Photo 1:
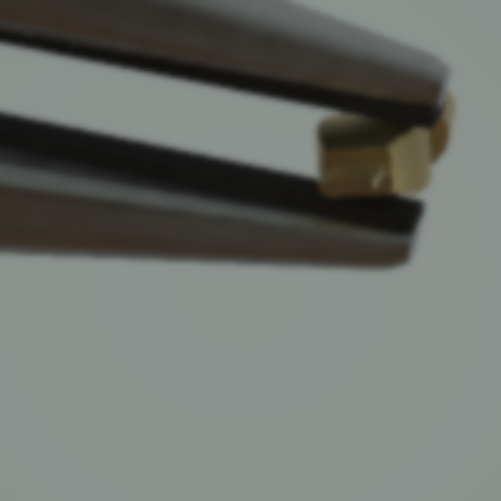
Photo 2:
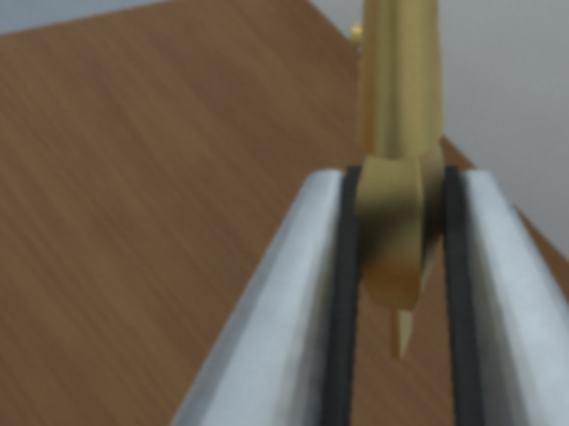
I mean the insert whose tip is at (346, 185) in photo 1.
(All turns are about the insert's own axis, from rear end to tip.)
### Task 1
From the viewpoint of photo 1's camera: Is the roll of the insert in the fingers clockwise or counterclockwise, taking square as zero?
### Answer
Counterclockwise
